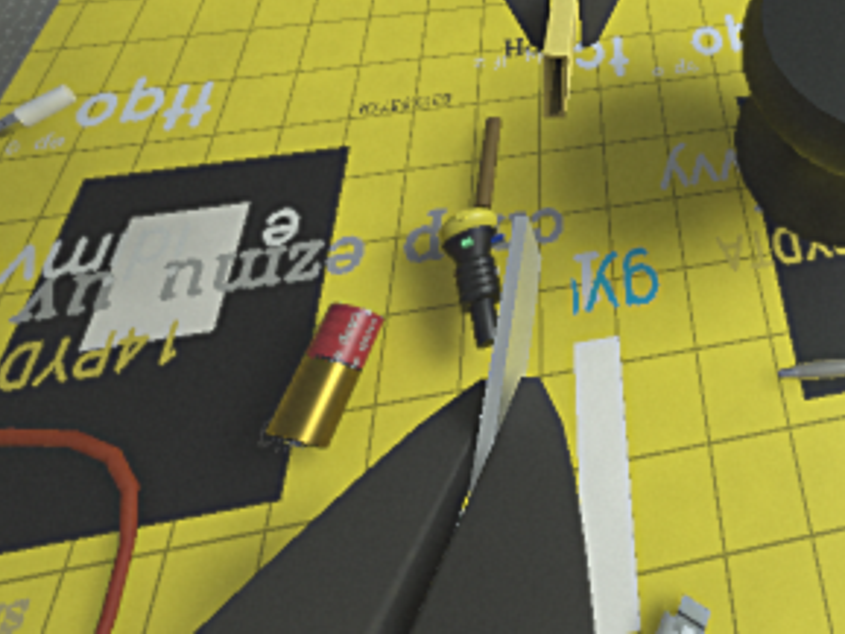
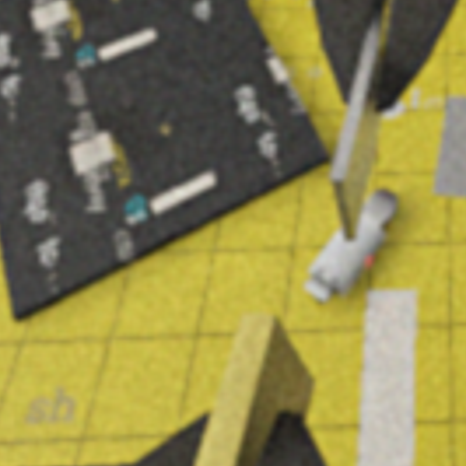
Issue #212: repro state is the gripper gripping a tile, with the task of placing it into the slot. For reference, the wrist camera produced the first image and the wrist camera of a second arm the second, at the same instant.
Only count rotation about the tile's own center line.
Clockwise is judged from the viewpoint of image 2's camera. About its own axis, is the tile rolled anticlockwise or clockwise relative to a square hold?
Anticlockwise
